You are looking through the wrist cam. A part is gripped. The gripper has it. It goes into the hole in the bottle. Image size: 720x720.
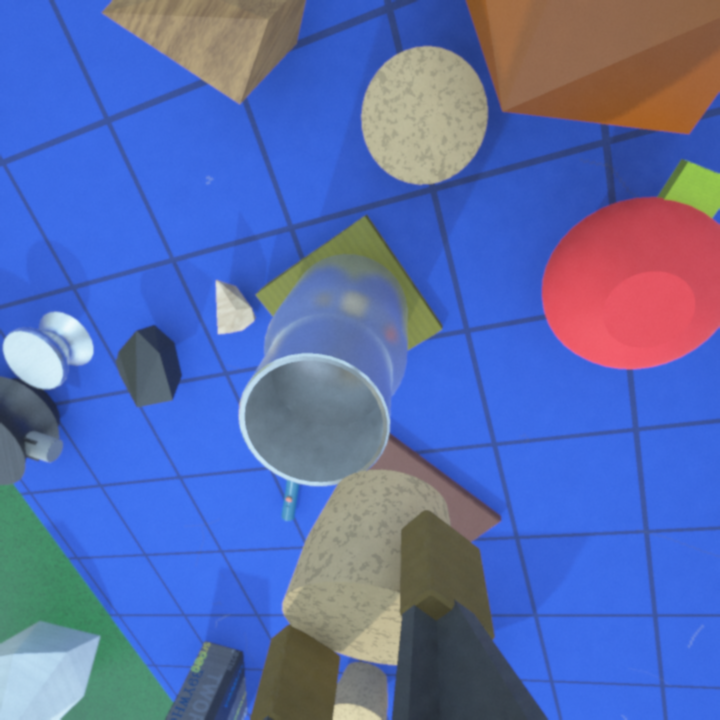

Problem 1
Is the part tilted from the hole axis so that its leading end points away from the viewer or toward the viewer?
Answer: toward
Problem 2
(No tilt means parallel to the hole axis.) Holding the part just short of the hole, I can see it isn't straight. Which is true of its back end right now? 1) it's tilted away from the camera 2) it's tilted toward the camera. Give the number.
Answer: 1
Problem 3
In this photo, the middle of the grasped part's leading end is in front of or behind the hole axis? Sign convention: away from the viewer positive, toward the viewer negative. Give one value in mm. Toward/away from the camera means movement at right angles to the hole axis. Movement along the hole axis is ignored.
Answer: 11.0
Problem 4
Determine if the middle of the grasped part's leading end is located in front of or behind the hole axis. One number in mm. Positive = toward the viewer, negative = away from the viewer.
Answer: -11.0
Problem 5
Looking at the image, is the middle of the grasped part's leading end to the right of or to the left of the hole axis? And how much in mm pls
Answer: right, 18.4 mm
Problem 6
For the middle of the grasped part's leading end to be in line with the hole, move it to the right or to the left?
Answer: left
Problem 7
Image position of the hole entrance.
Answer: (313, 424)
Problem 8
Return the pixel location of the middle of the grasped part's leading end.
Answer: (389, 505)
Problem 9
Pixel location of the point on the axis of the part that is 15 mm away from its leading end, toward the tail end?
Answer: (378, 575)
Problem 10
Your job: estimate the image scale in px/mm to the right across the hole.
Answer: 4.8
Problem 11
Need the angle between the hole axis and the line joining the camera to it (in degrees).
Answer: 31.9°
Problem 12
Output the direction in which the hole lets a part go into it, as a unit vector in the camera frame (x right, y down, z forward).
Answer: [0.08, -0.40, 0.91]
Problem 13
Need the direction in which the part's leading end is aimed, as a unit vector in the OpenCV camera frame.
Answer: [0.18, -0.65, 0.74]
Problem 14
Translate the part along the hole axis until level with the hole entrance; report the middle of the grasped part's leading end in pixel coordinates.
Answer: (391, 481)
